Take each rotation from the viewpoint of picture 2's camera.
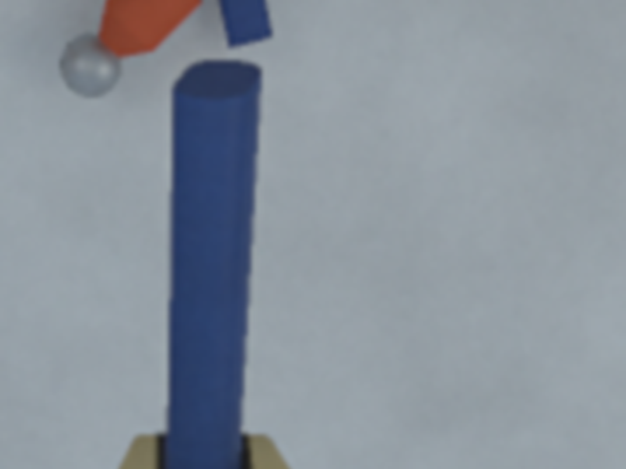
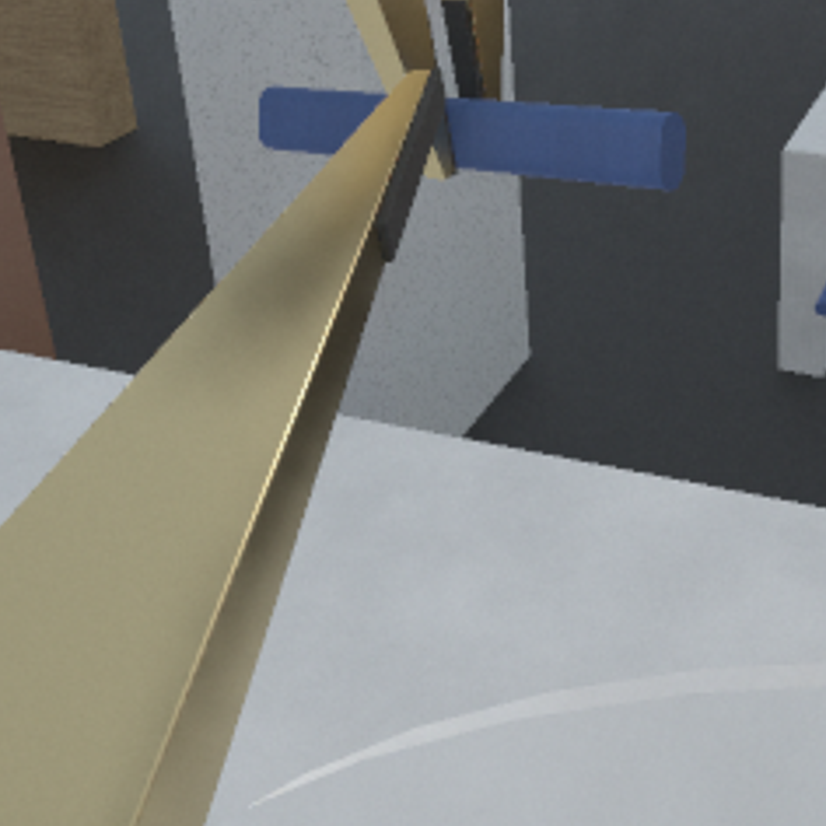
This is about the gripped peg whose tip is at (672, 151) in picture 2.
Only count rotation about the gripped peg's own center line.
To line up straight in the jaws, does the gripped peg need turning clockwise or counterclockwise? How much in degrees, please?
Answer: 15 degrees counterclockwise
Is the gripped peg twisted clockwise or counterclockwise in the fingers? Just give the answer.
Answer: Clockwise
